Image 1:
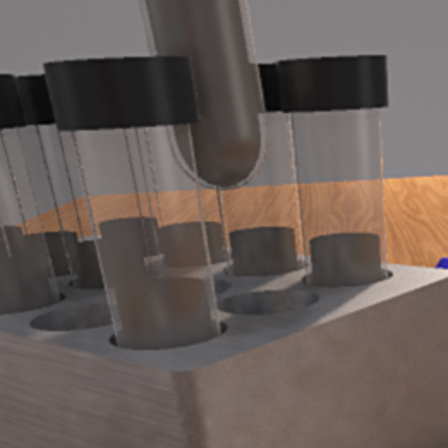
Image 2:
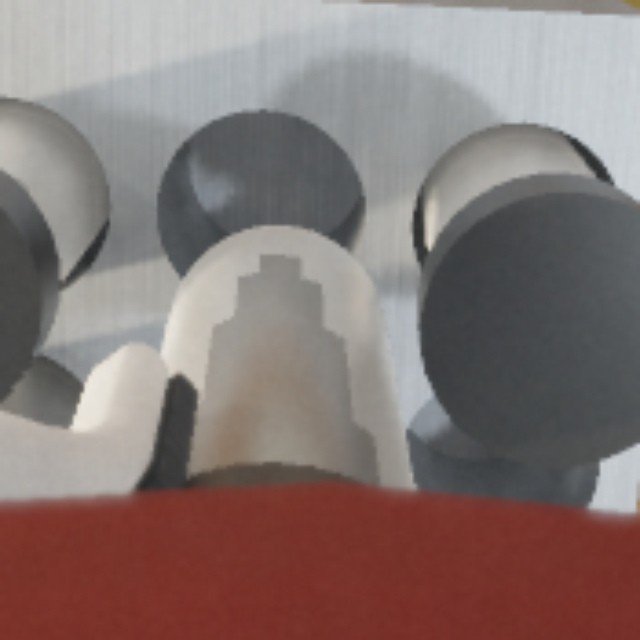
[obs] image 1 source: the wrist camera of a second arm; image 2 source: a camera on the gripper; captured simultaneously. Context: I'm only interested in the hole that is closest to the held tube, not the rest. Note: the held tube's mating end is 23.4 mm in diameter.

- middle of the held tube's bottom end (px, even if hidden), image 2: (278, 304)
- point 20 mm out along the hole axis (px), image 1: (258, 219)
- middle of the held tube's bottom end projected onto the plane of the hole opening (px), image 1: (244, 302)
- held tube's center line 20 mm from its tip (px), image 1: (210, 95)
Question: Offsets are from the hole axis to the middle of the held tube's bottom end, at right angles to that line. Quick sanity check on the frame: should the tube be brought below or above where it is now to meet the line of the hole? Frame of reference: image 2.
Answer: Above
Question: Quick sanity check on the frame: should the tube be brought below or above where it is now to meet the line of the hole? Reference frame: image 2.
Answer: Above
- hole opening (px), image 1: (267, 301)
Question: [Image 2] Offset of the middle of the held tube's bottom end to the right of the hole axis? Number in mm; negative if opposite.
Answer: 3.4
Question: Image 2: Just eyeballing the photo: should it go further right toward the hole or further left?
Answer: It should go further left.
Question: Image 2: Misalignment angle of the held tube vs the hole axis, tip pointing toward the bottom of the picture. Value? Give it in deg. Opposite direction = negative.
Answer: -3
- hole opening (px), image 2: (261, 215)
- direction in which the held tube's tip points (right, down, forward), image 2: [-0.02, -0.34, 0.94]
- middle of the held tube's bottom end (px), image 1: (228, 189)
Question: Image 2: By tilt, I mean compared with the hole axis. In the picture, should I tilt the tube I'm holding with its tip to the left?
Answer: No
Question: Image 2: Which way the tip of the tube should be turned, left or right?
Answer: It should be turned to the right.
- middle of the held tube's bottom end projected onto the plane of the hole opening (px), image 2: (288, 254)
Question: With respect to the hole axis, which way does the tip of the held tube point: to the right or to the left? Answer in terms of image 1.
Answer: right
